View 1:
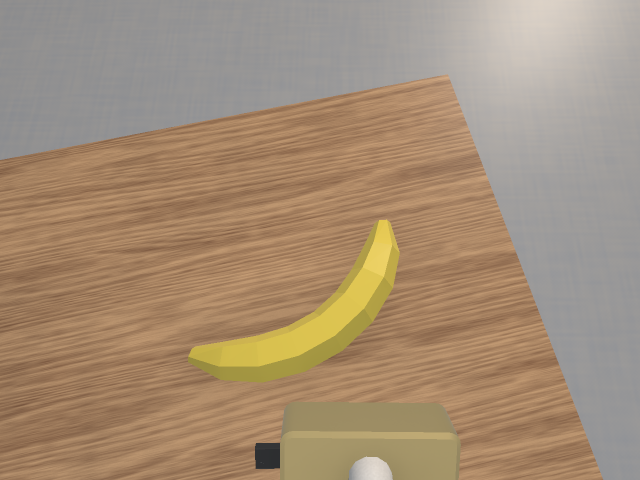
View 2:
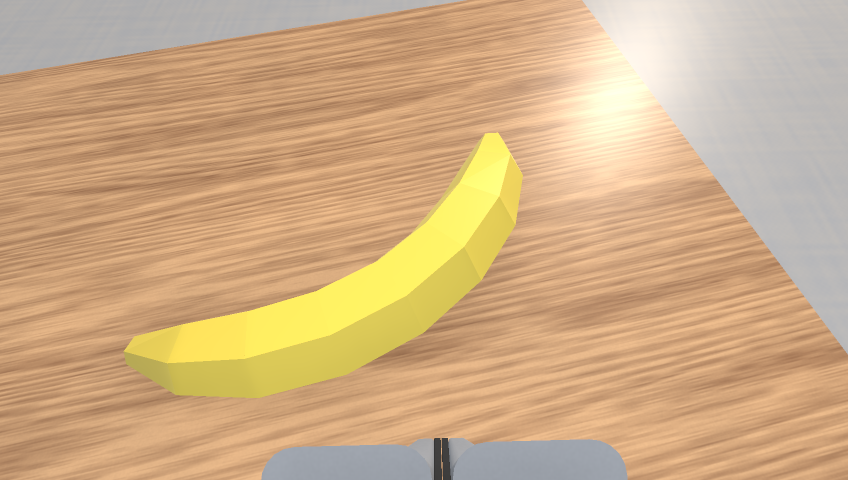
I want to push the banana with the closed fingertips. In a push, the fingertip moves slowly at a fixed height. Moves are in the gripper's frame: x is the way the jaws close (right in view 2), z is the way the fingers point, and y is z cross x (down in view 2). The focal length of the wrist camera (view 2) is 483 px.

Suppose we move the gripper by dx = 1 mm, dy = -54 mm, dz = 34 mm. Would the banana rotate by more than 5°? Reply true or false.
true

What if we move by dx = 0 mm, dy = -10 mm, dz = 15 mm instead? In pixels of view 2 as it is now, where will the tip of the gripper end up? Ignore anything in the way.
[440, 410]

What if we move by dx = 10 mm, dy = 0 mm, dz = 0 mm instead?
[479, 463]
